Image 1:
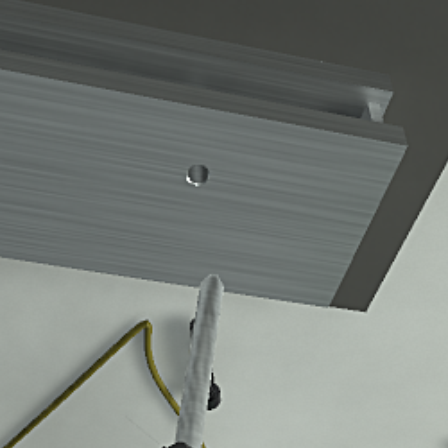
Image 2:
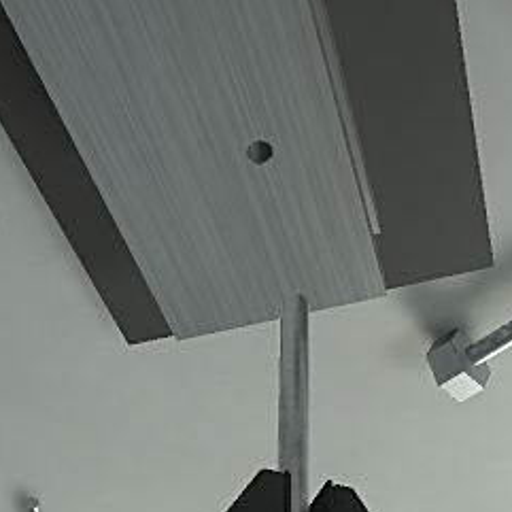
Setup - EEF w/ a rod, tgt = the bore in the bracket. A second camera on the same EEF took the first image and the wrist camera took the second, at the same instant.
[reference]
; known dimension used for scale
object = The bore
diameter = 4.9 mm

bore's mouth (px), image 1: (198, 175)
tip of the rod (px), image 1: (213, 277)
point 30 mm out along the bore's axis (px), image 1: (201, 264)
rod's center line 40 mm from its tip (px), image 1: (189, 433)
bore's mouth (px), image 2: (259, 152)
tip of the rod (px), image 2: (295, 296)
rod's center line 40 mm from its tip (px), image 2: (293, 463)
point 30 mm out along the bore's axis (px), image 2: (259, 259)
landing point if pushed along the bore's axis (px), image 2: (291, 148)
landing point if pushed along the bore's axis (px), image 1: (207, 152)
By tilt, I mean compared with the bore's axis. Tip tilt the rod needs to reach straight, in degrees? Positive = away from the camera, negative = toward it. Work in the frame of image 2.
-7.7°
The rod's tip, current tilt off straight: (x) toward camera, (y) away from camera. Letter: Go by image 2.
y
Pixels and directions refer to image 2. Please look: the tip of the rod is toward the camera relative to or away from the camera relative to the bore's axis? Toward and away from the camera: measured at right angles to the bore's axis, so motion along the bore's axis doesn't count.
toward
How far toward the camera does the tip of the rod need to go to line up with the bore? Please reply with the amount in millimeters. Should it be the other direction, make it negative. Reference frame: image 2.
-0.9
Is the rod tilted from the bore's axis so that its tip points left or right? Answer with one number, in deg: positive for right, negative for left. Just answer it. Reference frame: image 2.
1.5
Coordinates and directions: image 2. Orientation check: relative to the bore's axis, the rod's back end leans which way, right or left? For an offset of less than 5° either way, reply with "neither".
neither
